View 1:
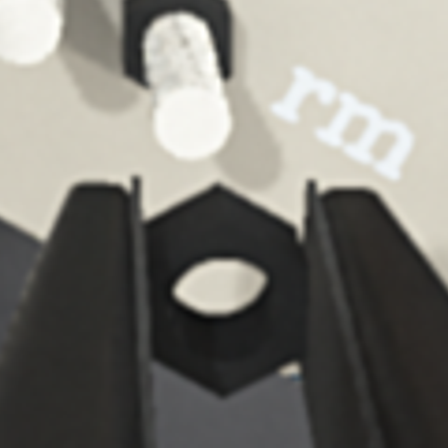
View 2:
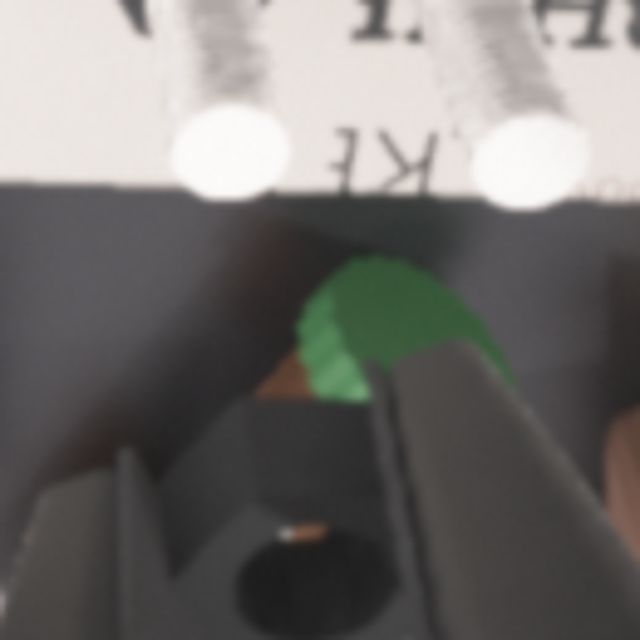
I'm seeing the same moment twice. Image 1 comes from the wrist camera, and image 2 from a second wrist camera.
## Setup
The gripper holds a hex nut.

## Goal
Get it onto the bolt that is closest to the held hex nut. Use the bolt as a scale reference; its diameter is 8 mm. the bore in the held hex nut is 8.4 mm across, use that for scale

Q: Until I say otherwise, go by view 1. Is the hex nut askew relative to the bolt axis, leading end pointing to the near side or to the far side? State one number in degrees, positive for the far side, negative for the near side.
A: 0

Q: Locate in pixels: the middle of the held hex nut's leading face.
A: (216, 264)

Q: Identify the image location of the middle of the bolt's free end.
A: (191, 124)

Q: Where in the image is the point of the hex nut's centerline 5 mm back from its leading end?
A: (222, 298)

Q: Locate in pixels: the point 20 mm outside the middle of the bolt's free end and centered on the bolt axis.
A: (208, 222)

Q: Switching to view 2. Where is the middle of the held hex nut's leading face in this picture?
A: (294, 481)

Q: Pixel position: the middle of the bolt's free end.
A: (231, 153)

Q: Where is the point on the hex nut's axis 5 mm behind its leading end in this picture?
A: (309, 558)

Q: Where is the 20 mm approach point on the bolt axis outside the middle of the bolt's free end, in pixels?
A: (275, 381)

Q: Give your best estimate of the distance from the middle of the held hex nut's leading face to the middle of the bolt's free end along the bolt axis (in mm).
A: 27.2

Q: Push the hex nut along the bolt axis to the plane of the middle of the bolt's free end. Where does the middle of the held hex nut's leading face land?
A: (231, 154)

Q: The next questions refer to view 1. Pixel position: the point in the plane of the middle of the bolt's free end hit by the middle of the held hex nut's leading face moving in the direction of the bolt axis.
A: (191, 123)
